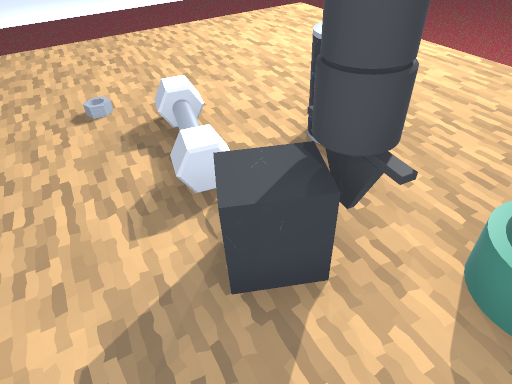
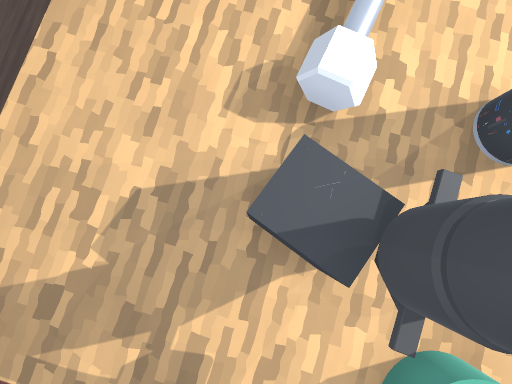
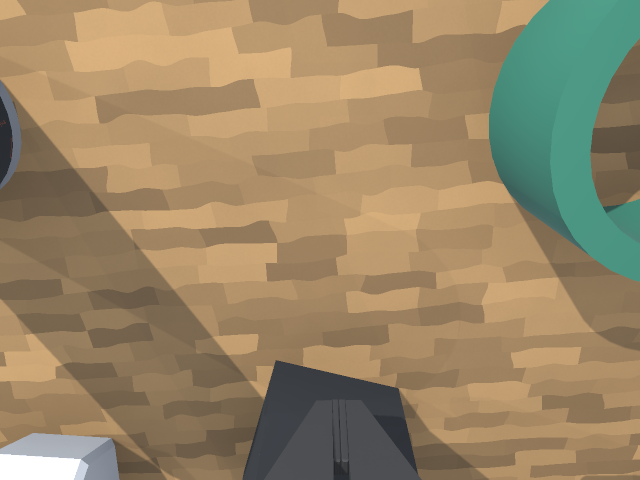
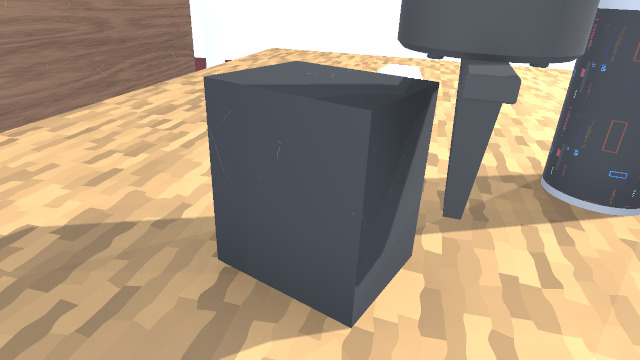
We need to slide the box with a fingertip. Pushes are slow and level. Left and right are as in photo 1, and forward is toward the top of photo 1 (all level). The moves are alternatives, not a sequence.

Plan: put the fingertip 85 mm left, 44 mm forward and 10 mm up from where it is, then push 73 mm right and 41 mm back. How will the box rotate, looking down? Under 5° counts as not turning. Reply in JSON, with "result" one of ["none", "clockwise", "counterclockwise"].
{"result": "clockwise"}

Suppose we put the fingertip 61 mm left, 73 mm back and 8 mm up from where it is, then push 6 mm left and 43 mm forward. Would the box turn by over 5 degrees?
Yes.

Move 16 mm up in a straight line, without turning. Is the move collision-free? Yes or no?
Yes

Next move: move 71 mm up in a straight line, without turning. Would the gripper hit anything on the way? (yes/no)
no
